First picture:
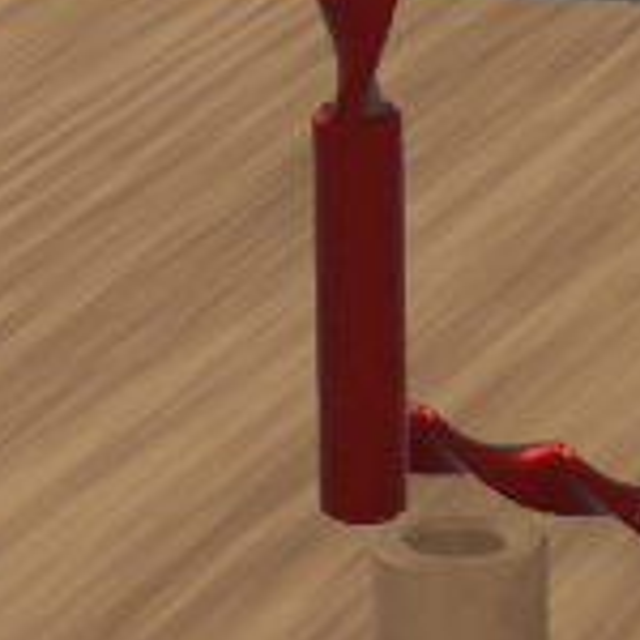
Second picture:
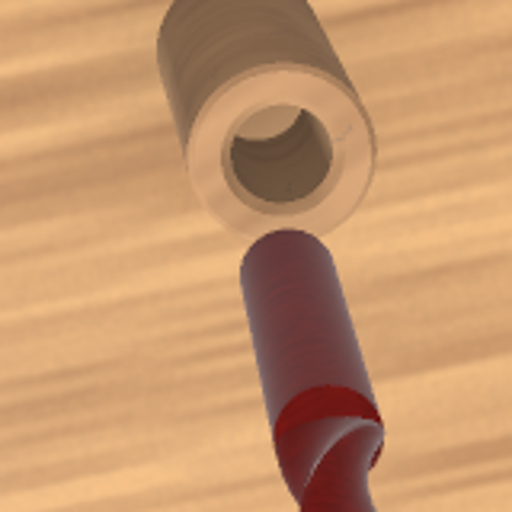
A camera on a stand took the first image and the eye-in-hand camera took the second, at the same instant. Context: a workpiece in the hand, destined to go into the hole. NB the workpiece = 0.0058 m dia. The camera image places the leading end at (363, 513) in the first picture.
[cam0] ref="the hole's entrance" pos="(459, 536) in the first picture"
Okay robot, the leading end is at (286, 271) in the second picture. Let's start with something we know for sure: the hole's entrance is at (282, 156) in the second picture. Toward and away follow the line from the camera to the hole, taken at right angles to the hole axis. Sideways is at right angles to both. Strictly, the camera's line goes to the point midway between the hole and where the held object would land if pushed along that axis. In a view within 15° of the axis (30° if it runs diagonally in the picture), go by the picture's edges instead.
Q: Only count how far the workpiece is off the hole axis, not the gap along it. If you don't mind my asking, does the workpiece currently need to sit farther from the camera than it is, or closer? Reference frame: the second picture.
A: closer
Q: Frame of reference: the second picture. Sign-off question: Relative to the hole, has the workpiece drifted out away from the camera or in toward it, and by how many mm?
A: Out away from the camera, 6.8 mm
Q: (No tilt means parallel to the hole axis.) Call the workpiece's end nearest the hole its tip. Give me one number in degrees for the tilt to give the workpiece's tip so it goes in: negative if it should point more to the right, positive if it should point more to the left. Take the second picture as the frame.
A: +2°
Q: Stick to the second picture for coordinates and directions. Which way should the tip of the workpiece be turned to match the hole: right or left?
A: Left
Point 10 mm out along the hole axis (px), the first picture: (458, 388)
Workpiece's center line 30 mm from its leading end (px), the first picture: (356, 60)
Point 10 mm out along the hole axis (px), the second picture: (302, 204)
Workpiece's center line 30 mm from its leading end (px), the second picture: (335, 463)
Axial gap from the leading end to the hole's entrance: 0.2 mm
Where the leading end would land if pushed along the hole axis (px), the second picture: (286, 270)
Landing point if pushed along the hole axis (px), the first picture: (363, 516)
